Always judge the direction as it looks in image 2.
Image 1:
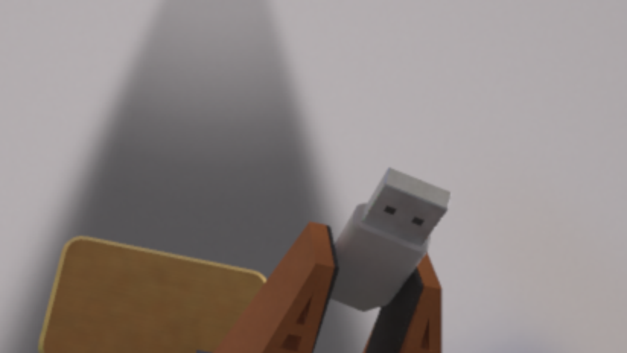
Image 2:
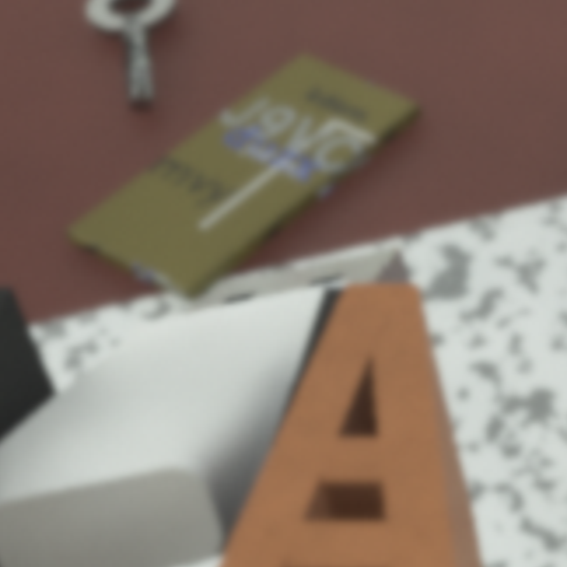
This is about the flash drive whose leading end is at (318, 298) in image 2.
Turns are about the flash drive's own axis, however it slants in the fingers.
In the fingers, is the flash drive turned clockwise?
no
